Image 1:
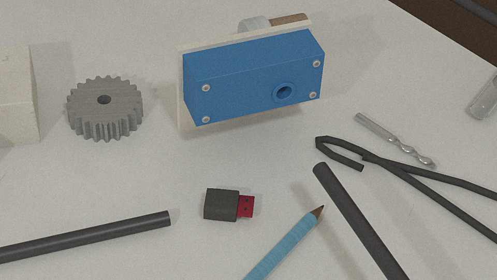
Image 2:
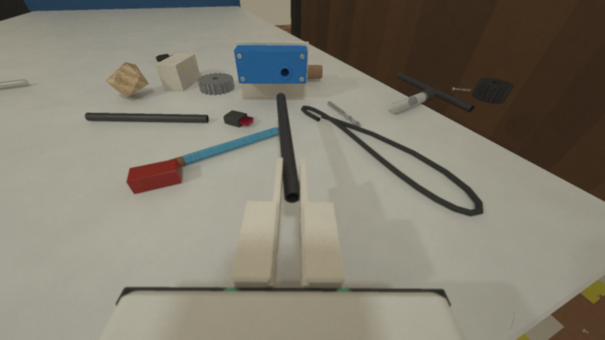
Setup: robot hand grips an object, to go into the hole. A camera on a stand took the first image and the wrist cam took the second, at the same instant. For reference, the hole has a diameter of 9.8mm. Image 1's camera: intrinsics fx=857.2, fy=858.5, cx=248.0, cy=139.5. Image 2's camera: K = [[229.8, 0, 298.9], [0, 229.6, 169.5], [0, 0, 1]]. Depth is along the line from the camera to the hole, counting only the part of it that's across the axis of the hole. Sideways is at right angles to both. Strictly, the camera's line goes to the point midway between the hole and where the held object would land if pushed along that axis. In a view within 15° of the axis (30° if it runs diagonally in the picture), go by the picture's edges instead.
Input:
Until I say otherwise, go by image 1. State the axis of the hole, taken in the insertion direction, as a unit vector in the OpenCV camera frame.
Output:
[-0.35, -0.67, 0.66]
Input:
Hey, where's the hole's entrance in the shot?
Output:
[284, 93]
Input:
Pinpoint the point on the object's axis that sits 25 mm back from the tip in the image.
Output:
[341, 199]
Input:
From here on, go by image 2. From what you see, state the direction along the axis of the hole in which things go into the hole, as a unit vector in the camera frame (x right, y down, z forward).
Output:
[-0.04, -0.65, 0.76]
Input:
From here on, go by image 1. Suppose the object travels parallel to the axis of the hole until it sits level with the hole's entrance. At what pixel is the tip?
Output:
[278, 98]
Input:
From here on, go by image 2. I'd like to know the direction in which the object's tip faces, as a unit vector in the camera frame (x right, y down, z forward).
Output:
[-0.11, -0.65, 0.76]
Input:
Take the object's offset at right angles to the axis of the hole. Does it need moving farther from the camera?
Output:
No.
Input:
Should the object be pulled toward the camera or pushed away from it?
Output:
pulled
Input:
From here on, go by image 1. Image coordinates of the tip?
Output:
[319, 167]
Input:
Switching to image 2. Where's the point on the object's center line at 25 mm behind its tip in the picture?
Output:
[282, 109]
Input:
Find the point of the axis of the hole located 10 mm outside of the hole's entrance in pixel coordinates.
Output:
[284, 75]
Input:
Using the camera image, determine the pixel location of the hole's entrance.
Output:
[285, 72]
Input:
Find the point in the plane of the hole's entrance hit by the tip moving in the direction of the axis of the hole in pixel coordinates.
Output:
[282, 76]
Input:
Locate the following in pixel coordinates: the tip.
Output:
[280, 97]
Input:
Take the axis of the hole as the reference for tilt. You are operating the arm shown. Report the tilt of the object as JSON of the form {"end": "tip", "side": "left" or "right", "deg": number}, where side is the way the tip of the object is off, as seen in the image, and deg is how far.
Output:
{"end": "tip", "side": "left", "deg": 4}
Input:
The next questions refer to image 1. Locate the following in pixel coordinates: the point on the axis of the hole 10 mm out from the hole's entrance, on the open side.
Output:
[290, 103]
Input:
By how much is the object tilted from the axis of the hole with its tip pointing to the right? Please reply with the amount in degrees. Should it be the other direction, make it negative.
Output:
-4
